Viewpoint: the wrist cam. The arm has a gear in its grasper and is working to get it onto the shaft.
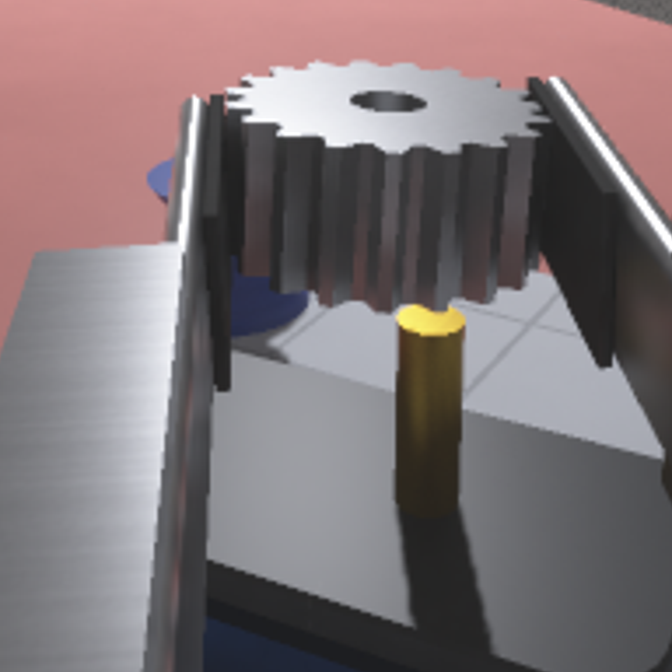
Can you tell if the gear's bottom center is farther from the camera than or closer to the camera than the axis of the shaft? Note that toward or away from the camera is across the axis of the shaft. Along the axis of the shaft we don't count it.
closer

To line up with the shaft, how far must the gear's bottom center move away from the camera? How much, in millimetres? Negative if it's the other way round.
6.4

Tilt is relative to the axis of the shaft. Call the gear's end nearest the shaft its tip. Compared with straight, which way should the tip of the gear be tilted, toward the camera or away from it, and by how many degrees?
Away from the camera, 2.0°

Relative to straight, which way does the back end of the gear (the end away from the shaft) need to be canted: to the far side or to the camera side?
Camera side

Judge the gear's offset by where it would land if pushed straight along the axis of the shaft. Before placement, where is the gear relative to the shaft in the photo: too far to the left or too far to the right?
It's too far to the left.

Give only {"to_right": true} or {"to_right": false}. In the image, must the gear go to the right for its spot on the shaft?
{"to_right": true}
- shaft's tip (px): [431, 318]
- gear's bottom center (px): [379, 245]
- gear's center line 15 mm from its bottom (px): [385, 141]
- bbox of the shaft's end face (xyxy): [397, 303, 465, 334]
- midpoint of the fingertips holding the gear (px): [377, 158]
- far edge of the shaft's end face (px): [430, 303]
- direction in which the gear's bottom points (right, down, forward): [-0.04, 0.97, 0.26]
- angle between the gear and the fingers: 93.0°
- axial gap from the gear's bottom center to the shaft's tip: 14.2 mm
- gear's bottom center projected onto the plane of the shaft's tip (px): [377, 338]
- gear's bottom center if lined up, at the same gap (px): [433, 228]
